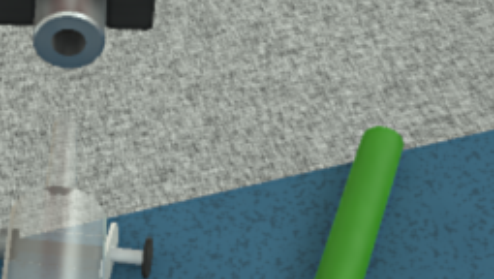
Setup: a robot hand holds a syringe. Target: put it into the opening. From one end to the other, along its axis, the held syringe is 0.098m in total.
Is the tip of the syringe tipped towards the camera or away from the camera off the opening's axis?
away
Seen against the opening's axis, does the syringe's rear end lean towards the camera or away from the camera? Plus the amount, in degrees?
3° towards
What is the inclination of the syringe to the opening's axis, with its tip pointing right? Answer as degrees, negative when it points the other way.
0
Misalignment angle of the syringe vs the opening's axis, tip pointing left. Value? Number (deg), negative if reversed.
0
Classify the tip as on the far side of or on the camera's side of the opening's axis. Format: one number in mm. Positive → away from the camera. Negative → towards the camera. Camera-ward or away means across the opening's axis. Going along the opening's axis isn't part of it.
7
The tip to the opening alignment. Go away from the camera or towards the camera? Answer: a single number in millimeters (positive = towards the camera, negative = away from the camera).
7
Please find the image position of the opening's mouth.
(68, 42)
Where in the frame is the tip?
(65, 126)
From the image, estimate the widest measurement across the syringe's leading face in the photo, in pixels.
24
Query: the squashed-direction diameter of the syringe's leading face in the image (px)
18
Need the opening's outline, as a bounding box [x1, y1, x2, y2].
[51, 28, 85, 55]
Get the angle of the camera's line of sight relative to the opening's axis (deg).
40
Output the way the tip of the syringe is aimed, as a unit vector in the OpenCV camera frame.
[0.08, -0.70, 0.71]
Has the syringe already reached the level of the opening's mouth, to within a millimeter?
no
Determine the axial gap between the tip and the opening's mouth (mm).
11
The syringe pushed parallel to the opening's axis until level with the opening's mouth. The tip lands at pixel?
(69, 78)
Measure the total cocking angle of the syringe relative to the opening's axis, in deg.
3
